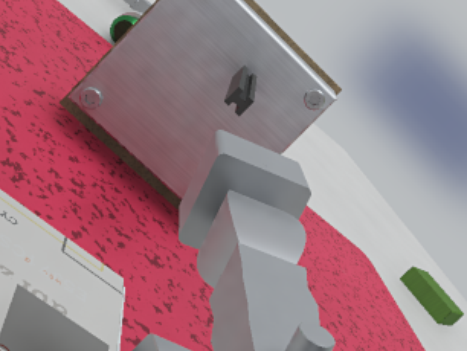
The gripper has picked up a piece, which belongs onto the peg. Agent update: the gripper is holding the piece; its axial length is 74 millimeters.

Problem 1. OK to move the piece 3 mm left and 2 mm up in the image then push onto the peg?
No. Swing the piece's tail end 6 deg left and 6 deg up in the image, pivoting on its leading end. Twist it 19 deg clockwise, as seen from its tail end. Then make that move, and slide it straight on.

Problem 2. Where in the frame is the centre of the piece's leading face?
(240, 186)

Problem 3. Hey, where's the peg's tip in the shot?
(239, 101)

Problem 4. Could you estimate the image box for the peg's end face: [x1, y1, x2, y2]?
[224, 88, 253, 114]

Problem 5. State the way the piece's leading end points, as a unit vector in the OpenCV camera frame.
[-0.16, -0.33, 0.93]

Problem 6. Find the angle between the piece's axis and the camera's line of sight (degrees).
22 deg

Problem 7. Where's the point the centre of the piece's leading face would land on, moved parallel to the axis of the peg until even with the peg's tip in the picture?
(250, 110)

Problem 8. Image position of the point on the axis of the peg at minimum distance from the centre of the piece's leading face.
(222, 172)
